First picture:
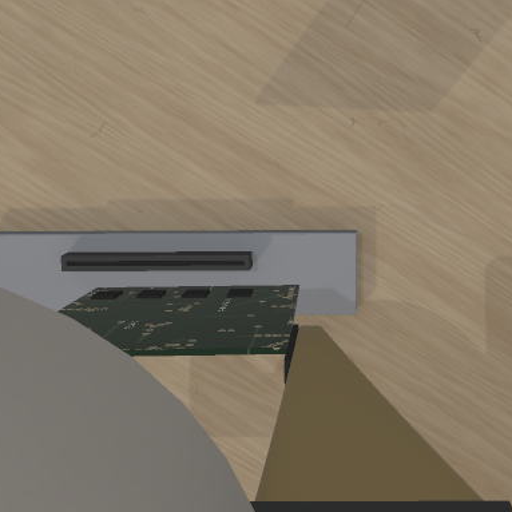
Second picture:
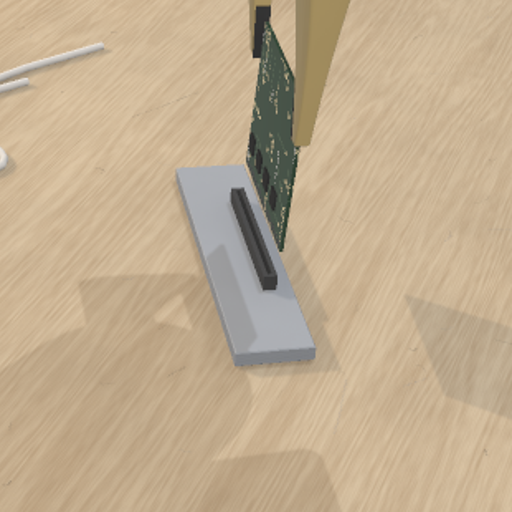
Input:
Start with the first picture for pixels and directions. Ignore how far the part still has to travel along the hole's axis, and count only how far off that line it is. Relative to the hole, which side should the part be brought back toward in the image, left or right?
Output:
Left

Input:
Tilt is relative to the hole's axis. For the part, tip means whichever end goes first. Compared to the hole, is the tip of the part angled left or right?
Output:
Left.

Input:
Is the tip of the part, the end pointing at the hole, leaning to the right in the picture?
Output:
No

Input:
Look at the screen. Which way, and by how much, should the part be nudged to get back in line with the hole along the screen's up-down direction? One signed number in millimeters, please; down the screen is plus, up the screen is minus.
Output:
-2.0 mm

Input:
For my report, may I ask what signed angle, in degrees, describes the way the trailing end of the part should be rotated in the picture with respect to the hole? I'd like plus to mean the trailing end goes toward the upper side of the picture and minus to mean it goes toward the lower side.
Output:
-3°

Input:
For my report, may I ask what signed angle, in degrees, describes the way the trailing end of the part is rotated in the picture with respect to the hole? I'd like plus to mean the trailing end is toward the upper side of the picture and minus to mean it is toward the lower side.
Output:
+3°
